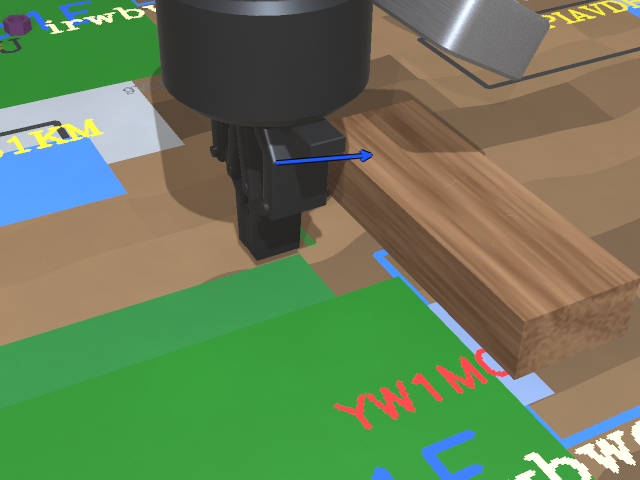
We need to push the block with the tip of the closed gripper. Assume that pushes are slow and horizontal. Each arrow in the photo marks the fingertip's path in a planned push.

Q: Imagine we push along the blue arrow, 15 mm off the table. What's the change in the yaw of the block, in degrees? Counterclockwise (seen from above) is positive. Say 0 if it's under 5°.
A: -17
